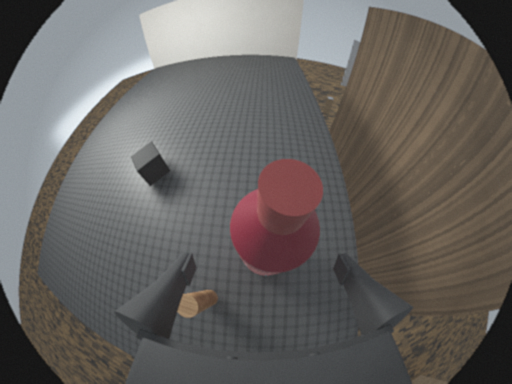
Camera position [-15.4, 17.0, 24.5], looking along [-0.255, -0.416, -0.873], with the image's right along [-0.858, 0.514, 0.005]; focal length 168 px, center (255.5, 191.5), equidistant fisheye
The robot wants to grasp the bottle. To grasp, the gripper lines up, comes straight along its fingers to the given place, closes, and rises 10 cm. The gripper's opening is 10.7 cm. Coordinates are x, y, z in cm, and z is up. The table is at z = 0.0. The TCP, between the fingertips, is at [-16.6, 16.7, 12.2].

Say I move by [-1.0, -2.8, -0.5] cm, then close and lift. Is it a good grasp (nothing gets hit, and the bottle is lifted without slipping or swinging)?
Yes

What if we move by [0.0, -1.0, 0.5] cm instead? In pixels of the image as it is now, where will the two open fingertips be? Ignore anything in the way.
[187, 248] and [331, 250]

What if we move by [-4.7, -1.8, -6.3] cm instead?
[242, 233] and [331, 232]

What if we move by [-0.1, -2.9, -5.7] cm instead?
[202, 243] and [299, 245]

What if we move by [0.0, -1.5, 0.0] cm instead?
[187, 244] and [325, 246]
